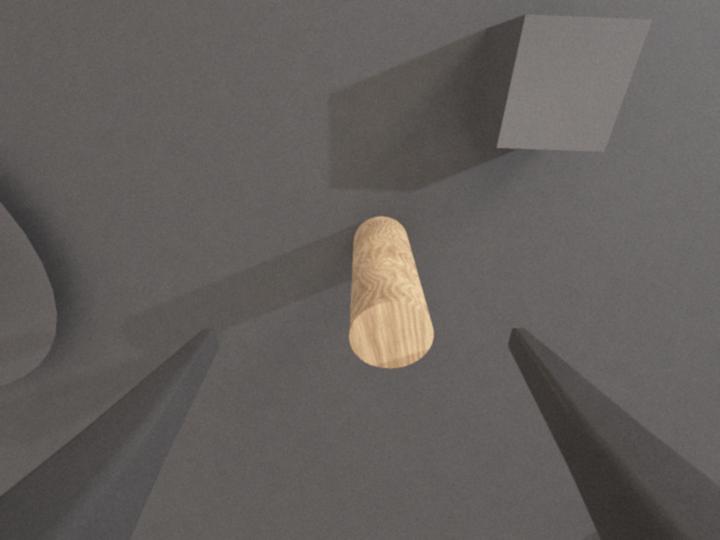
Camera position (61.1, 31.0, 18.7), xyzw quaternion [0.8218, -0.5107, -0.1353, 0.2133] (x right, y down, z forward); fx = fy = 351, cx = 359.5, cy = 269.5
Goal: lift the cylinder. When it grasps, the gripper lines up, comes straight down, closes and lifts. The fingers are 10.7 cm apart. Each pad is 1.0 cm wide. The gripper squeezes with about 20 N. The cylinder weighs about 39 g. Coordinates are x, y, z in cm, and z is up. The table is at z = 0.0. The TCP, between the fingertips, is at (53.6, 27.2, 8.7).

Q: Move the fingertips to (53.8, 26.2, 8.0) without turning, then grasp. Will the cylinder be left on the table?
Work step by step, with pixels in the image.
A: Open fingertips: (251, 332) and (529, 331)
Their height above the table: 8.0 cm
Way in: clear.
The fingers overlap it by 0.5 cm from their tips.
Width at the pads: 3.1 cm
Once gripped, the pads press on it head-on.
Weight: about 39 g
Center of mass: (384, 279), 0.1 cm horizontally from the middle of where it's gripped
The pads can hold that.
Answer: No.

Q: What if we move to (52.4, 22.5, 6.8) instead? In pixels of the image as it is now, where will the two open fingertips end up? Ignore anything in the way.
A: (326, 364) and (561, 363)

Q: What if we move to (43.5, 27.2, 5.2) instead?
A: (192, 420) and (377, 419)

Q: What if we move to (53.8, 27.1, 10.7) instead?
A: (201, 377) and (542, 376)

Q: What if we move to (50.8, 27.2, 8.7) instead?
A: (199, 385) and (466, 385)
